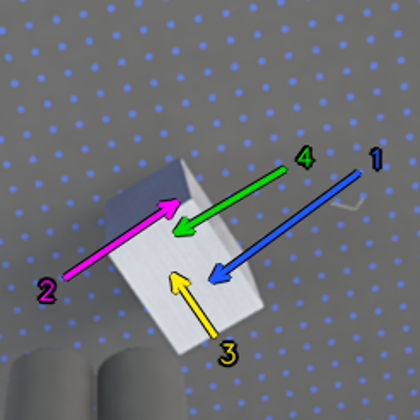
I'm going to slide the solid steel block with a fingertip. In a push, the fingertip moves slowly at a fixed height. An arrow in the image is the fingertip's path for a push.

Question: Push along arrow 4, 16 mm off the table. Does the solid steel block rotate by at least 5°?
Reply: Yes.

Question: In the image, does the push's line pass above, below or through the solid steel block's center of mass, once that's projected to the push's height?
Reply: Above it

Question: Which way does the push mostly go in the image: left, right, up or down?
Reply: left

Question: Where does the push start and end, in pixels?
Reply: From [283, 169] to [176, 232]
